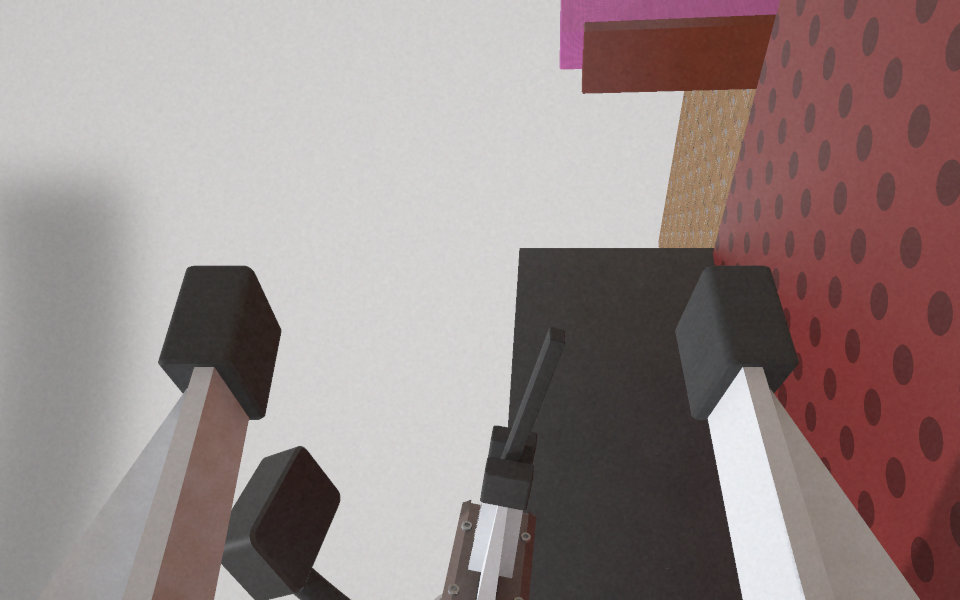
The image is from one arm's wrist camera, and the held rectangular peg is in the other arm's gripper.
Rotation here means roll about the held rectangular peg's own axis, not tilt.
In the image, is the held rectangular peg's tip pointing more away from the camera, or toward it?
Toward
